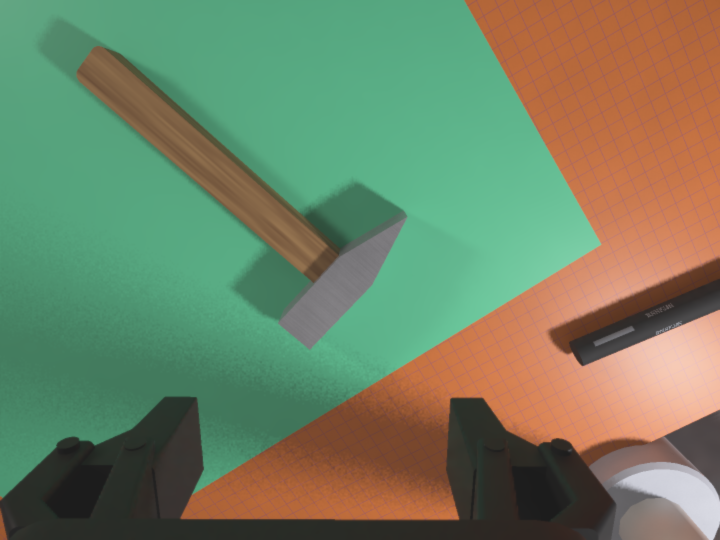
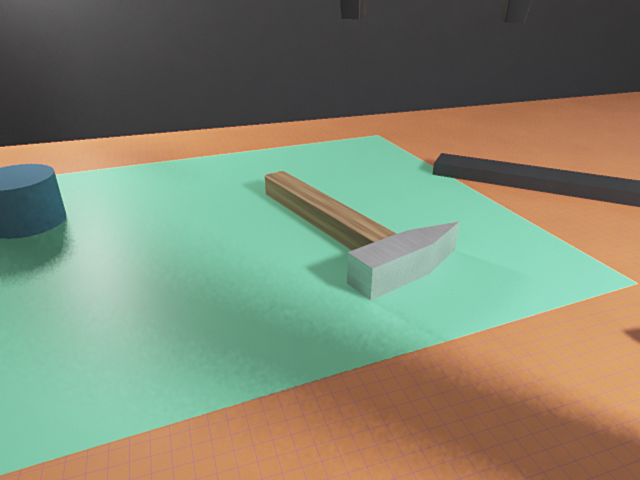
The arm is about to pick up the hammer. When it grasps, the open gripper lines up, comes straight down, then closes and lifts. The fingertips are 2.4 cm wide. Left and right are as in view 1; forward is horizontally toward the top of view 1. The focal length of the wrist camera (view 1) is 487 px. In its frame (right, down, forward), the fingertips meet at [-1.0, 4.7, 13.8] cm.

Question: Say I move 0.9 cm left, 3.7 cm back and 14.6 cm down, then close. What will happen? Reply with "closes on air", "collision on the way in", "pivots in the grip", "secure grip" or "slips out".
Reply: slips out

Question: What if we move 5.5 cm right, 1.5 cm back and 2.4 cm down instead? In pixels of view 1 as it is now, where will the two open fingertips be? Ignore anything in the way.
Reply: [389, 430] and [595, 431]

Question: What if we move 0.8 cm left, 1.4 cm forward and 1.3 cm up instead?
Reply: [147, 416] and [426, 417]

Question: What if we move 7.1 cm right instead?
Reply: [450, 434] and [697, 435]
